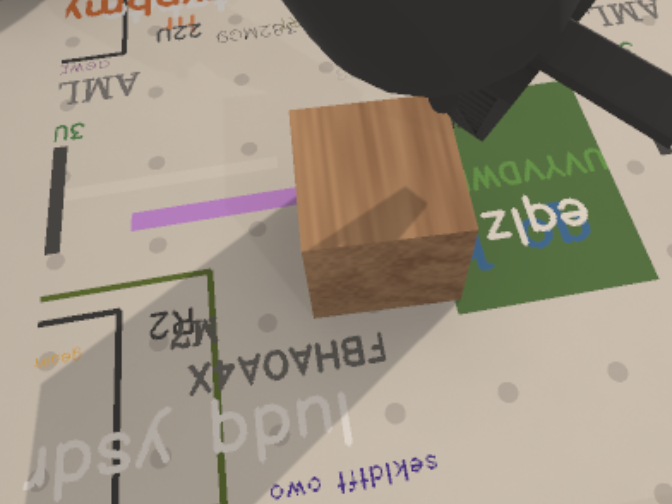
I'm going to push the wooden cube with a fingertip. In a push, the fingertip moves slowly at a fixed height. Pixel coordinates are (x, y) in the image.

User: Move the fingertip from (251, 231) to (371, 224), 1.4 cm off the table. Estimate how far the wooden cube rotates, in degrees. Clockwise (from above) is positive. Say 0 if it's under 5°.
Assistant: 0
